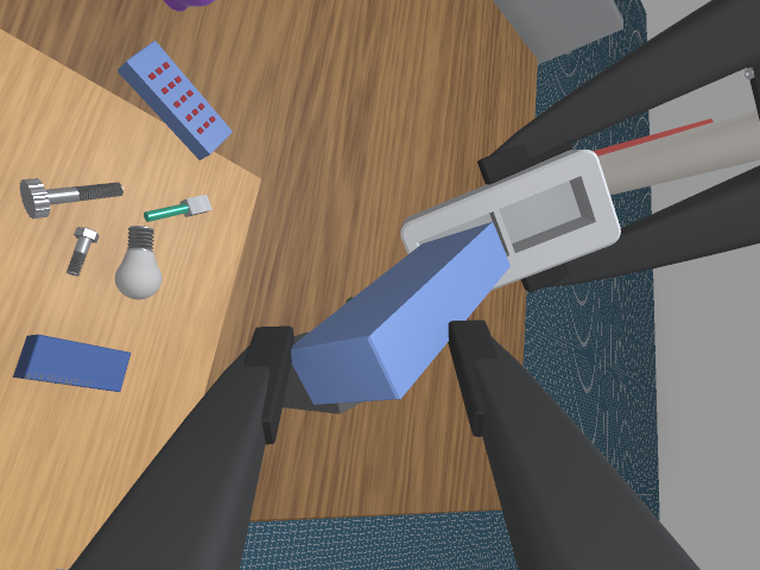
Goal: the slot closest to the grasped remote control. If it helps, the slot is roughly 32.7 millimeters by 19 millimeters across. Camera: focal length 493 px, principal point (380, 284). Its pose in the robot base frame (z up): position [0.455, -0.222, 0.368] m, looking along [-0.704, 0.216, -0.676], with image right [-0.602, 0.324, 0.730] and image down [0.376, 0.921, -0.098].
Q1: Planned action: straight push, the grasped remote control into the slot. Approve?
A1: Not yet. Swing the grasped remote control's back end 28° to the right and 13° toward the top of the picture, pivoting on its tip. Then push it straight in.

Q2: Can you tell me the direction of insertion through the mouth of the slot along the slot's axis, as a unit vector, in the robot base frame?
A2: [-0.82, 0.00, -0.58]

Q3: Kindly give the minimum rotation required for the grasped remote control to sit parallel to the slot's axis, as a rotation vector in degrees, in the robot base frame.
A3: [2, -31, -3]

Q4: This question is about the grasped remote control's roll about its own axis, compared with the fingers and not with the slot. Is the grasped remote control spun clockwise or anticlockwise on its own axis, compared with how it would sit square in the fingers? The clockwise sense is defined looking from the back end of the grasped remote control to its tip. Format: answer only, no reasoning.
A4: Anticlockwise

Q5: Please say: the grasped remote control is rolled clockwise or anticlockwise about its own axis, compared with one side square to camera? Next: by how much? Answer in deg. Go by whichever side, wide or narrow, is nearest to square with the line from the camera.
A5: Clockwise, 25°

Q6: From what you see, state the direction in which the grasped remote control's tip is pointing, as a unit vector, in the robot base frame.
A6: [-1.00, -0.06, -0.08]
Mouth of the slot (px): (462, 249)
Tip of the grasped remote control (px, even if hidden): (465, 253)
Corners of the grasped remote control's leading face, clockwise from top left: (424, 244), (492, 223), (509, 264), (440, 281)
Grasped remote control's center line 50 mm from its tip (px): (400, 315)
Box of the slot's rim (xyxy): [415, 211, 509, 285]
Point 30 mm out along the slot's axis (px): (470, 265)
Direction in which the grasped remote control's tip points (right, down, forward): [0.52, -0.42, 0.74]
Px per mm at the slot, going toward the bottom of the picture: 2.5
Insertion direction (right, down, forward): [0.07, -0.25, 0.97]

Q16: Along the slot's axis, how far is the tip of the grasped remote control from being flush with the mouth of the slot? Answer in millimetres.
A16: Unclear from nearly end-on: roughly 0 to 17 mm. A look from the side would settle it.
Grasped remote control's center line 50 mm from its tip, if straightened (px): (482, 287)
